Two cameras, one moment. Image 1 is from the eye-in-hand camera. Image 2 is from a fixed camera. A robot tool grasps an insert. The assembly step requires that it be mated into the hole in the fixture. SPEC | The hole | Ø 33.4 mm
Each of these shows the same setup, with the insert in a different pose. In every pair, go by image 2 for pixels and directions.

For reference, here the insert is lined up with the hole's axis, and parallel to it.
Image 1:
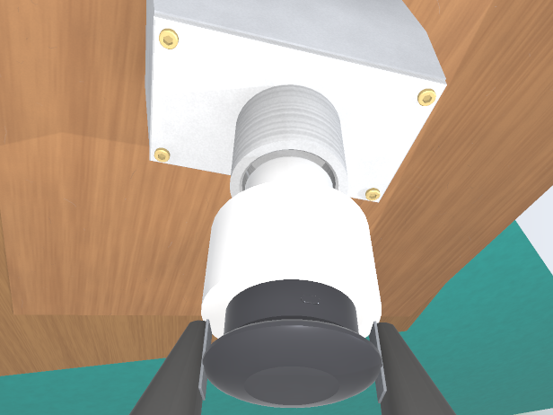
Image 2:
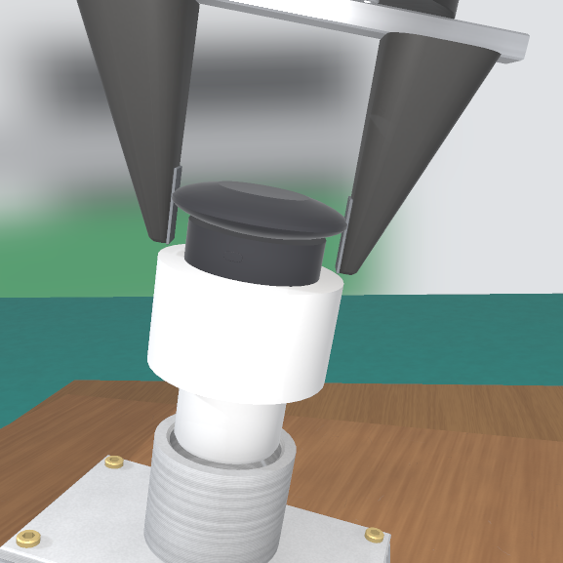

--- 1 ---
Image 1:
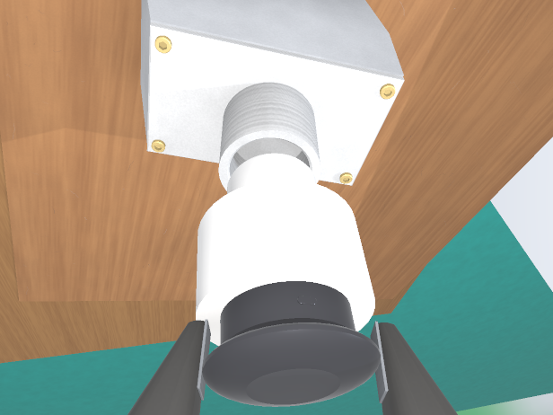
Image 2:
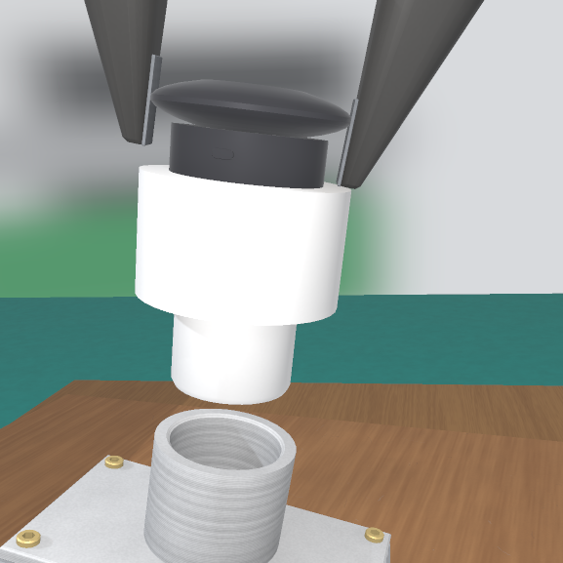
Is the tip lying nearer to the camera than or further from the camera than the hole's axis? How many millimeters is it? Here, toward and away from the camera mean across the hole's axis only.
nearer, 16 mm
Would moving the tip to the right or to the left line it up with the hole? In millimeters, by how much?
right, 1 mm
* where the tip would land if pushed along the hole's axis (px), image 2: [218, 464]
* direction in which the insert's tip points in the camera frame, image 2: [-0.11, 0.95, 0.30]
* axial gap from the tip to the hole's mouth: 25 mm

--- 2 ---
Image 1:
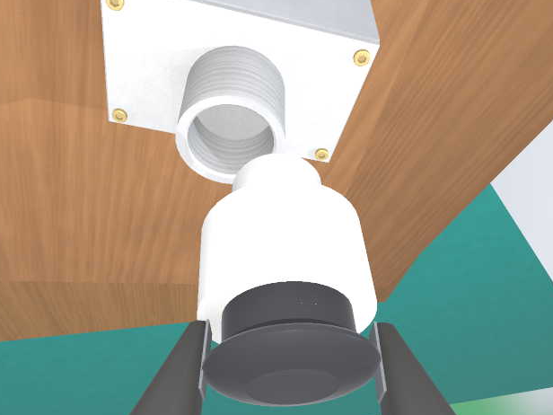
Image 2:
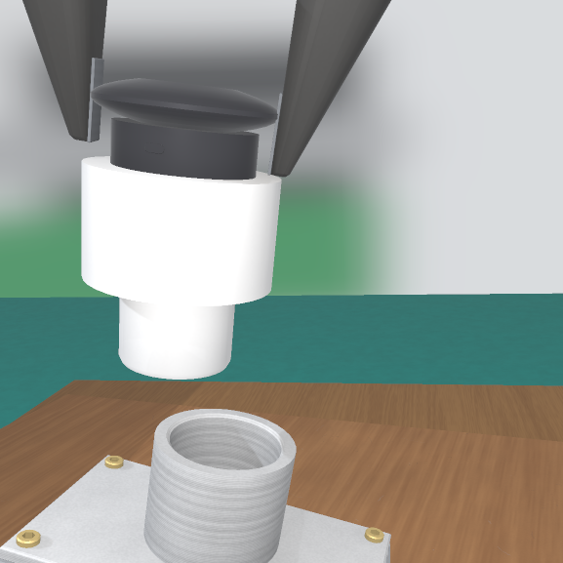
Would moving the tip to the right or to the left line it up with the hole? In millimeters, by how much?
right, 18 mm
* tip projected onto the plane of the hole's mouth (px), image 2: [167, 430]
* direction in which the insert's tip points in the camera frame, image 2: [-0.11, 0.94, 0.33]
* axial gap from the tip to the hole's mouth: 23 mm

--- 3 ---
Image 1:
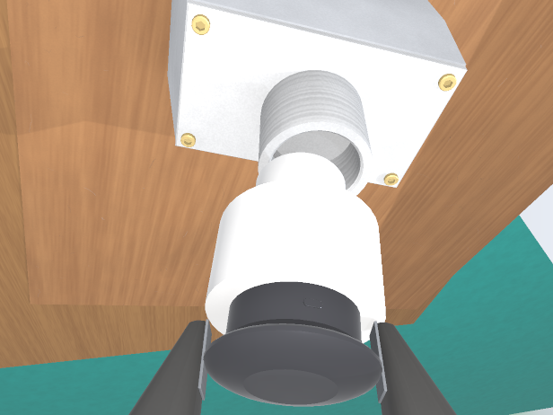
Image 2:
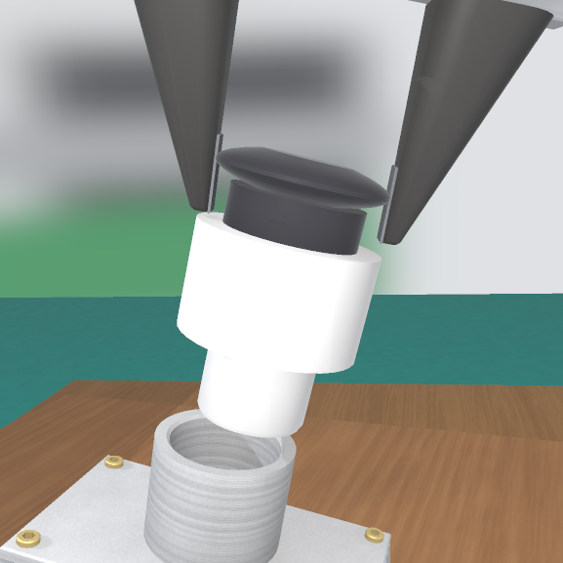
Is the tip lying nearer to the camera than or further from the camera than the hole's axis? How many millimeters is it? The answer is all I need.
nearer, 2 mm
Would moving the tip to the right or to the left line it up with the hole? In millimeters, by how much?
left, 6 mm
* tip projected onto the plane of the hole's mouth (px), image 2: [245, 445]
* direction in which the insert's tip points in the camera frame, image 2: [-0.23, 0.93, 0.28]
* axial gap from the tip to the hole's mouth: 10 mm

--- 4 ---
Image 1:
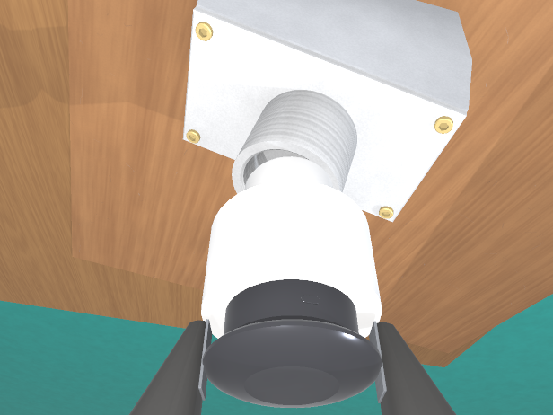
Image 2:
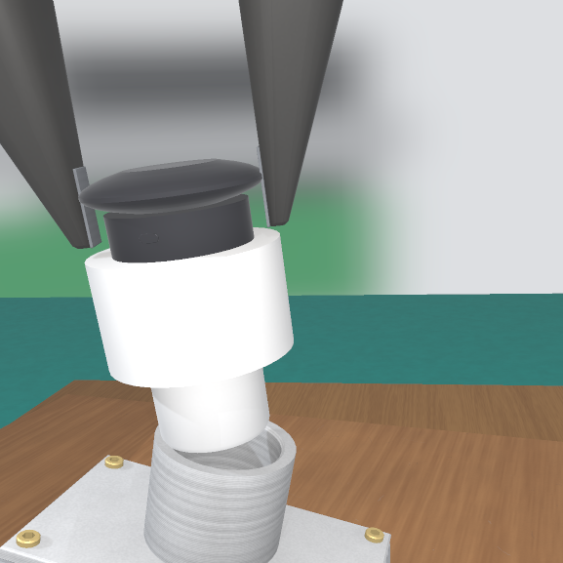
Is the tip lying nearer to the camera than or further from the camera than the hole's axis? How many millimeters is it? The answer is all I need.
nearer, 5 mm
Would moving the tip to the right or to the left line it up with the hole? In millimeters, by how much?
right, 3 mm
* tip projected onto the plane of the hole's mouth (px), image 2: [213, 446]
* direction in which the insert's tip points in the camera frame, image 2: [0.11, 0.94, 0.33]
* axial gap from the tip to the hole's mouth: 6 mm
